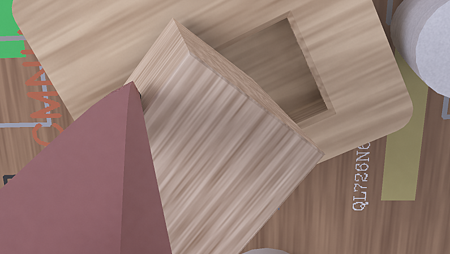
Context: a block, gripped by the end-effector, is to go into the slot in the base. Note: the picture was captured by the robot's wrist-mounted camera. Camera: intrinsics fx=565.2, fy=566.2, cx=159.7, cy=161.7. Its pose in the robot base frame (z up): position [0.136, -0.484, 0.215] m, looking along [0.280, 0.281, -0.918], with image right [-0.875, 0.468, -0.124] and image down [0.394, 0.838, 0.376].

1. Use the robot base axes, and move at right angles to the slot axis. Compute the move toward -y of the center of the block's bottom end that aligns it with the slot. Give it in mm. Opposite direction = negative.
-9.4
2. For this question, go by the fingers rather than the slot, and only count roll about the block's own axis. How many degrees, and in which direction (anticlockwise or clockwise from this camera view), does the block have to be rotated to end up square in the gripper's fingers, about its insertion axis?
26°, clockwise
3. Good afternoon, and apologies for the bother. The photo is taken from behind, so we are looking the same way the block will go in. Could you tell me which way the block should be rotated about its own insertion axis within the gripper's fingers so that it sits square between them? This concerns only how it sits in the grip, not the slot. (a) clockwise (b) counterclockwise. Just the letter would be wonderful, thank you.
a
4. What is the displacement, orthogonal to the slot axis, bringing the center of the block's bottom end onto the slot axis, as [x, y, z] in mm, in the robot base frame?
[-22.8, 9.4, 0.0]
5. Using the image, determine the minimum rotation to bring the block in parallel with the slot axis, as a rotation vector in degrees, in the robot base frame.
[0, 9, 0]
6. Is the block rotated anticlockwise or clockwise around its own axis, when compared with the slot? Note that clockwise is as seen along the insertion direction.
Anticlockwise
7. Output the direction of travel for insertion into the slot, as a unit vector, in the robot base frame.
[0.00, 0.00, -1.00]
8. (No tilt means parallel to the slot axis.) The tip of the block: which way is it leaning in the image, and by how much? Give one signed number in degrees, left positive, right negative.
7°
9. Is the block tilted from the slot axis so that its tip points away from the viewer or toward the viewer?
Away
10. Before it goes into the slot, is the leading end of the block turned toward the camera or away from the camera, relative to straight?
away
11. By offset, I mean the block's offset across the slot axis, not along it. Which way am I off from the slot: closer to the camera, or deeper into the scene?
Deeper into the scene.
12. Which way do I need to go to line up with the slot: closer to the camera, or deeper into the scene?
Closer to the camera.
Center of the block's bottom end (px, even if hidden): (167, 108)
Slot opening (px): (237, 99)
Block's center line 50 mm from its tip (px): (172, 150)
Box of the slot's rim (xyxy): [148, 18, 328, 170]
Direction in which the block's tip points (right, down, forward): [-0.02, -0.32, 0.95]
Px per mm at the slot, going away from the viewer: 2.7
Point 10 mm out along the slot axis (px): (237, 107)
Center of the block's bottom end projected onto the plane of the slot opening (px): (169, 103)
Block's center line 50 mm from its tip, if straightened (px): (146, 162)
